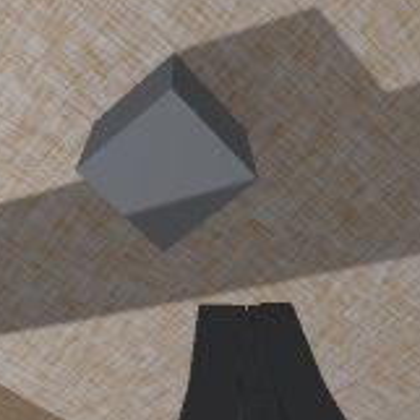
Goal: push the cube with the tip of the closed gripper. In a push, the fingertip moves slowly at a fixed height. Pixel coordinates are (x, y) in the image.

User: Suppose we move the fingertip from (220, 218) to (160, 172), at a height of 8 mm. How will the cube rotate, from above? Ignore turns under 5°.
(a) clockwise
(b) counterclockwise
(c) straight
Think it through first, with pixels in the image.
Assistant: In the image, it goes mostly left.
The center of mass is at (169, 148). Projected to the push's height, it's at (170, 133).
The push's line passes below the center of mass.
Pushing left, below the center of mass, turns it clockwise.
Answer: a
